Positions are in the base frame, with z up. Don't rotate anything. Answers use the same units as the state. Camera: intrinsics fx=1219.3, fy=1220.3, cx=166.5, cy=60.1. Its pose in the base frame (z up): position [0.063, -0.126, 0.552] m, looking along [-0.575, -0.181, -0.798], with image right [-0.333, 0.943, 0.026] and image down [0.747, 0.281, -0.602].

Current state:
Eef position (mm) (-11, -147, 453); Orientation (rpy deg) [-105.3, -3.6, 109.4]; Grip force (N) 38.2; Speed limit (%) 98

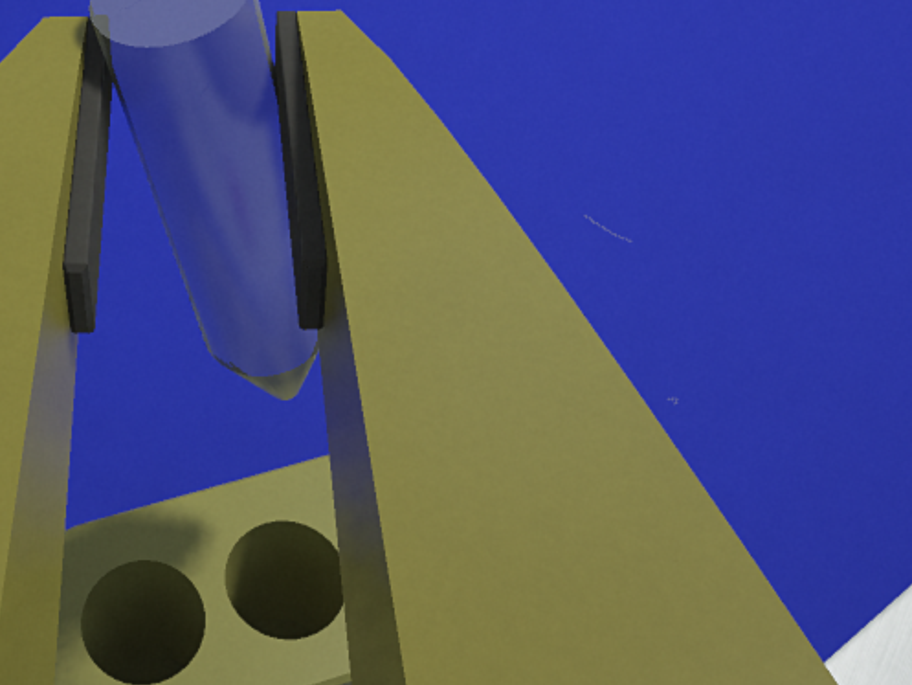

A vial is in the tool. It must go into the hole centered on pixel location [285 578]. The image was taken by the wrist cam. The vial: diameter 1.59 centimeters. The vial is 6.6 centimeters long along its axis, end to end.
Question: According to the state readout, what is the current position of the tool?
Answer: (-11, -147, 453)
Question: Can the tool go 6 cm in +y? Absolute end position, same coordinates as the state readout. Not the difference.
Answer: (-11, -87, 453)
